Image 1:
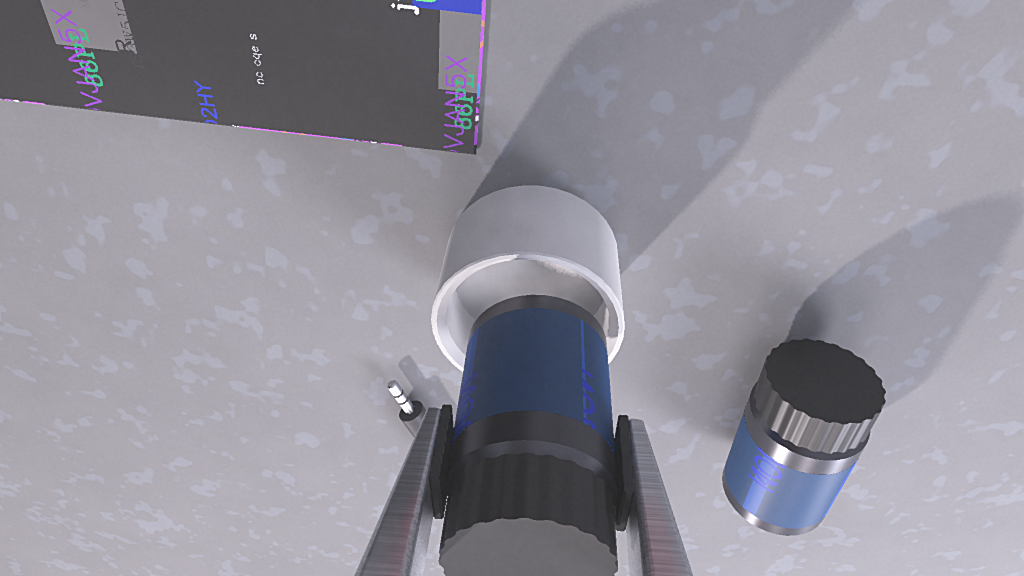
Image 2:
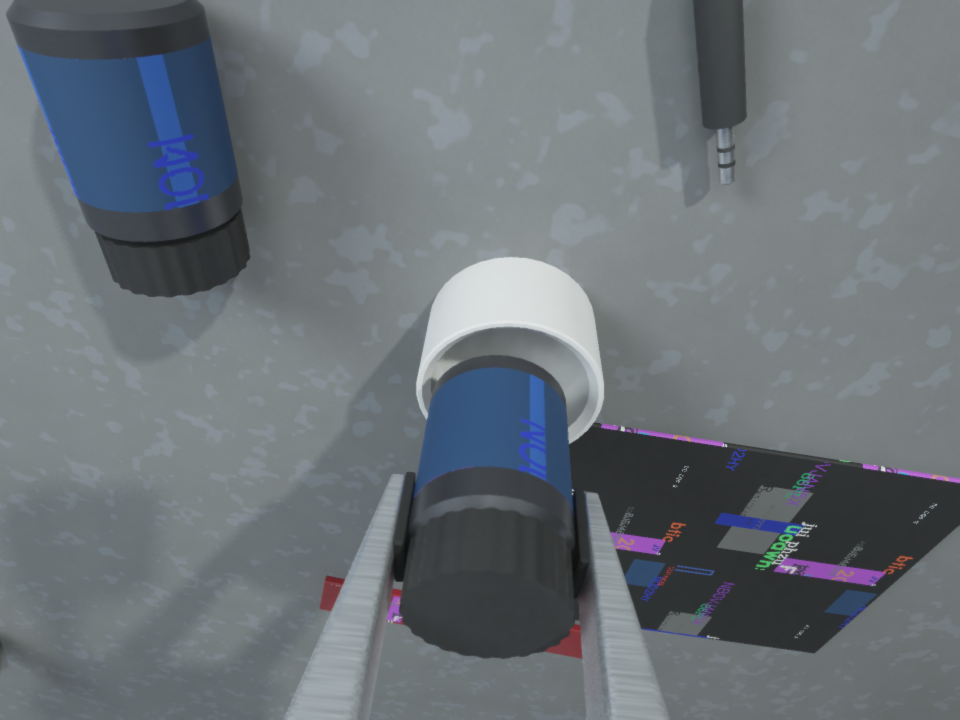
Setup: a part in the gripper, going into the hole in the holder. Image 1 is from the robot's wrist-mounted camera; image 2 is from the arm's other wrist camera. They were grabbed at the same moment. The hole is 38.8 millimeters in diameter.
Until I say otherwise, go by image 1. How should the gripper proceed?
Move the part 3 mm to the left. Then slide it straight in.
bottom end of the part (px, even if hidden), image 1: (537, 341)
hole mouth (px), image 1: (526, 329)
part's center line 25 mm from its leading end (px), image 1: (533, 427)
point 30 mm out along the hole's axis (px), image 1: (519, 433)
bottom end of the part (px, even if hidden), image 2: (498, 401)
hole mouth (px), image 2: (509, 397)
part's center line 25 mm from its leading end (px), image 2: (493, 484)
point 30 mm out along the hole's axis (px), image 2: (506, 497)
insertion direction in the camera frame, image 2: [0.07, -0.64, 0.76]
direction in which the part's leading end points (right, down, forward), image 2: [0.07, -0.65, 0.76]
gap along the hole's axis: 3 mm
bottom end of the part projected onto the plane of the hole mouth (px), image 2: (498, 393)
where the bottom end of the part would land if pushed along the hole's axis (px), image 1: (537, 333)

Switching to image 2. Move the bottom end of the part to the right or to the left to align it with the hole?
right

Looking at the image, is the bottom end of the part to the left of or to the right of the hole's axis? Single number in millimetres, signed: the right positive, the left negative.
-3
